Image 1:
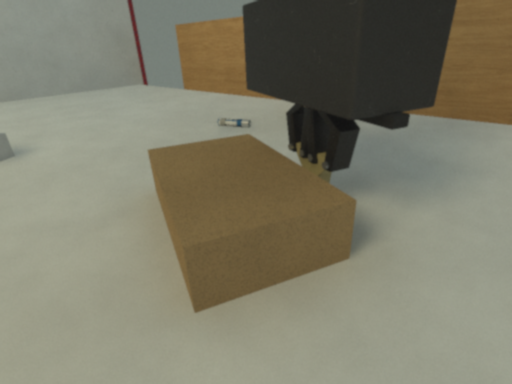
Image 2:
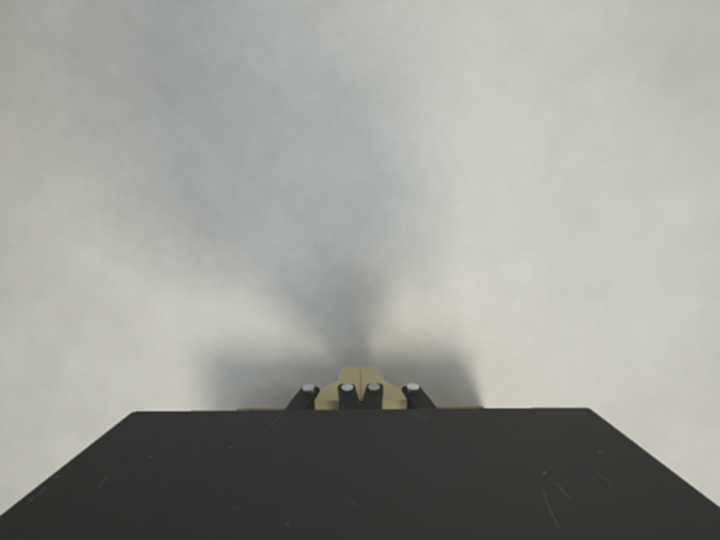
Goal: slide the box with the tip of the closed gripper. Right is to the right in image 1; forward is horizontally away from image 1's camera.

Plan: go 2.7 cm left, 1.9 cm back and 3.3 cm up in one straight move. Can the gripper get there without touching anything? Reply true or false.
false
